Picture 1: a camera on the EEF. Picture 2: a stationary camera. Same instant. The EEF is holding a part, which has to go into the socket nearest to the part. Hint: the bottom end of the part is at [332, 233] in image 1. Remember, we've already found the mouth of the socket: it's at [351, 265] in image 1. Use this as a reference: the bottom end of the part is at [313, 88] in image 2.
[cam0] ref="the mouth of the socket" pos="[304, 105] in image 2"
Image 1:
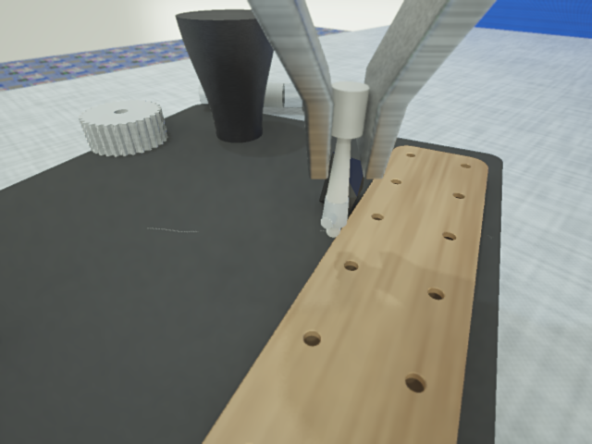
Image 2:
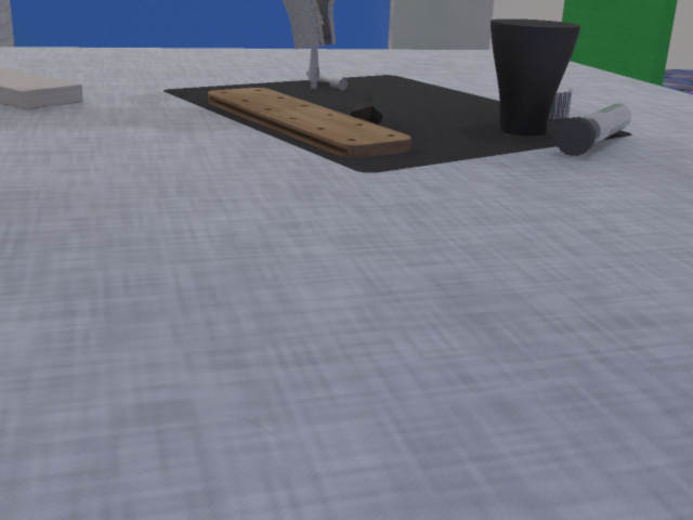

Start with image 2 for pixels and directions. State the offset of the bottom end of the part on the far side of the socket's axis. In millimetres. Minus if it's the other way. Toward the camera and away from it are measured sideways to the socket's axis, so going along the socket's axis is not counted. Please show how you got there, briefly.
Image 2: bottom at [313, 88], socket at [304, 105]
Image 1: bottom at [332, 233], socket at [351, 265]
Let g be the gap along the axis, d the offset away from image 2's camera, and s the offset to the right in image 2
s ≈ 6.9 mm
In image 2 it looks 13.8 mm out along the axis: 0.98 g + 0.19 d = 13.8
In image 1 it looks -8.2 mm across the axis (right is positive): -0.72 d - 0.69 s = -8.2
Solving: g = 13.2 mm, d = 4.8 mm
Final answer: 4.8

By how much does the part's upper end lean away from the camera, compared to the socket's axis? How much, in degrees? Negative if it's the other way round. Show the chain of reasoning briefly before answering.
If it were straight, the part would be seen about 81° from end-on
It's seen about 79° from end-on
Its upper end leans 81 - 79 = 2° nearer to the camera, so its bottom points further from the camera
Final answer: -2

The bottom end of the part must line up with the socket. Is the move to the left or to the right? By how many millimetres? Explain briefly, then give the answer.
Bottom at [313, 88], socket at [304, 105]
Gap along the axis ≈ 13.1 mm
Pushed straight in, it lands at [313, 105]
Its miss has a component of 8.9 px to the right
Scale that way ≈ 1.3 px/mm
Offset = 8.9 / 1.3 = 6.8 mm
Final answer: Left, 6.8 mm
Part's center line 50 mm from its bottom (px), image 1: [348, 98]
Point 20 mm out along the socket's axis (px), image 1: [356, 224]
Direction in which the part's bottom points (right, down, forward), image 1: [-0.03, 0.80, 0.59]
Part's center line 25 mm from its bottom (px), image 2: [314, 54]
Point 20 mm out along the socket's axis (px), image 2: [305, 79]
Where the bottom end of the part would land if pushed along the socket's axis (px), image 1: [330, 259]
